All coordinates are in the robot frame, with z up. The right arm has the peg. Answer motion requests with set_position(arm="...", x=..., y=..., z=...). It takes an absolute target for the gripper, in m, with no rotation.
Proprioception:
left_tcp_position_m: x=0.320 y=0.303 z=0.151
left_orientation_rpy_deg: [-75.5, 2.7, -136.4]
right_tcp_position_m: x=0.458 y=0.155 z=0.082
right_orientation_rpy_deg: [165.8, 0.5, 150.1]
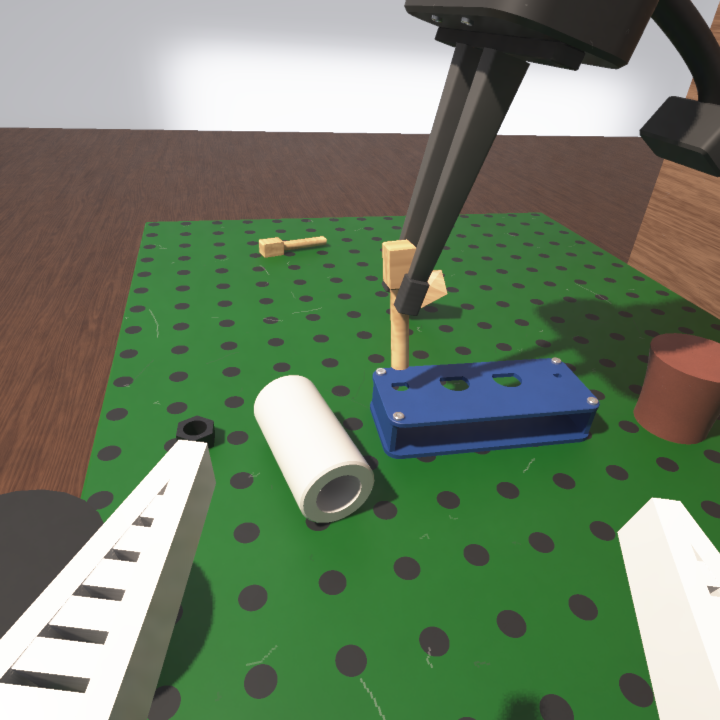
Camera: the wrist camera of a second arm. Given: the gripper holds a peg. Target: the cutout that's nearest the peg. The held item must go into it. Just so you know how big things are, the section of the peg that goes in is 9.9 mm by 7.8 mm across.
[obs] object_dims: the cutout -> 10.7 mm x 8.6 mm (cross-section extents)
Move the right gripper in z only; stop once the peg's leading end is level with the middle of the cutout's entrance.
set_position(arm="right", x=0.458, y=0.155, z=0.065)
